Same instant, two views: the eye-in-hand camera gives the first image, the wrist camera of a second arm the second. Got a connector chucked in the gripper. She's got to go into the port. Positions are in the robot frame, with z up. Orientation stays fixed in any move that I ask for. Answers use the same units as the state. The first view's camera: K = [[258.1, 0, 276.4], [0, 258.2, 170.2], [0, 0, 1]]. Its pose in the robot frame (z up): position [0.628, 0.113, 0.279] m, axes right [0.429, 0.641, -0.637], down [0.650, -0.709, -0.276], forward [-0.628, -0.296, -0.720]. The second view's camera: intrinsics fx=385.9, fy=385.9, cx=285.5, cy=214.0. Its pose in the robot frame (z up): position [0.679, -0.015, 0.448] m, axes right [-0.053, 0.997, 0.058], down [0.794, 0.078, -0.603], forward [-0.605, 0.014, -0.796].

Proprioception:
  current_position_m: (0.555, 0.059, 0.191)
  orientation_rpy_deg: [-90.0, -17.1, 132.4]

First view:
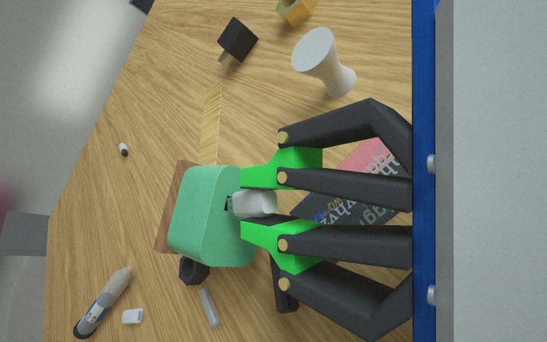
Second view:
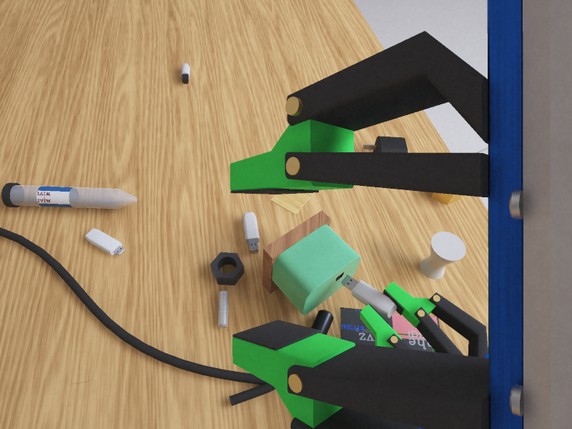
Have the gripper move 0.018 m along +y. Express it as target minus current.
(0.000, 0.018, 0.000)
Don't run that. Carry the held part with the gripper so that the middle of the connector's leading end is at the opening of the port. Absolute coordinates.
(0.551, 0.055, 0.188)
